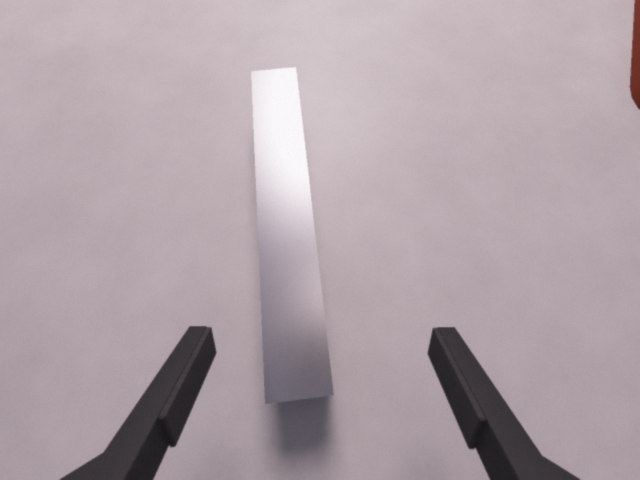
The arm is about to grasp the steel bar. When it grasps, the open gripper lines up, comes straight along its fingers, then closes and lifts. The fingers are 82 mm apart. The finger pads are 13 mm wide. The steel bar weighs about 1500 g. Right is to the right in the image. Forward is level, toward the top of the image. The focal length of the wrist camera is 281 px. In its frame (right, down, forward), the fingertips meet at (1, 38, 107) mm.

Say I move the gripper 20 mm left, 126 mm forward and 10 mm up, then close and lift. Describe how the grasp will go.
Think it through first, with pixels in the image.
Open fingertips: (200, 75) and (362, 74)
Their height above the table: 66 mm
Way in: clear.
Between the pads: nothing. They close 41 mm short of it.
Answer: The fingers miss it, and close on air.

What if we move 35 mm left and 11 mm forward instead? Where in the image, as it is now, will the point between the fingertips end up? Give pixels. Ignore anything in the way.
(233, 309)

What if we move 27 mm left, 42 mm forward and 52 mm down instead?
(276, 267)
